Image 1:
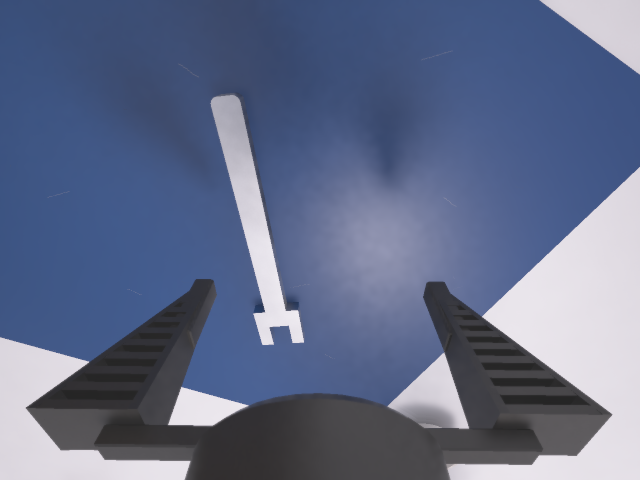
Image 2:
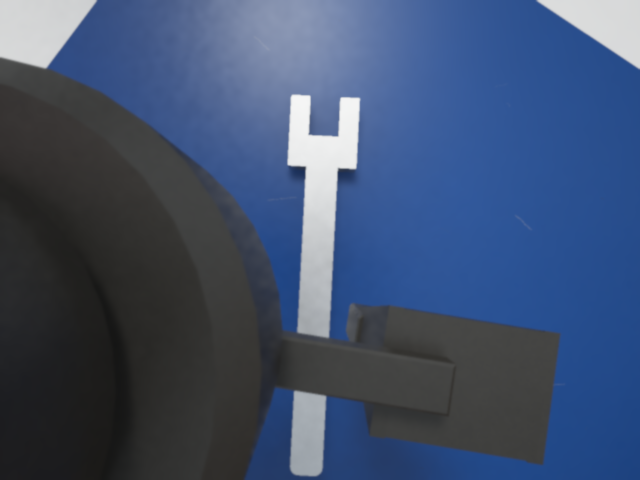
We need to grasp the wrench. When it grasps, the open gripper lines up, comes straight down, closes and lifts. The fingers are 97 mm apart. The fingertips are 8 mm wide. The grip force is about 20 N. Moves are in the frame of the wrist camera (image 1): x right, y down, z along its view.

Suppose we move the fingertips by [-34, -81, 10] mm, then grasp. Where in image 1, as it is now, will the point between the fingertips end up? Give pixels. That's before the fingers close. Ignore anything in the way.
[251, 122]

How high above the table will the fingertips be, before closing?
2 mm

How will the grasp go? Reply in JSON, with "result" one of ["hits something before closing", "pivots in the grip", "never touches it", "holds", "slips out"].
{"result": "holds"}

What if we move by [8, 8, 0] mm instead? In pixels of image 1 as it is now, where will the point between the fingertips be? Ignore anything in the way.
[337, 306]

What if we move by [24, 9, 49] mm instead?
[358, 290]
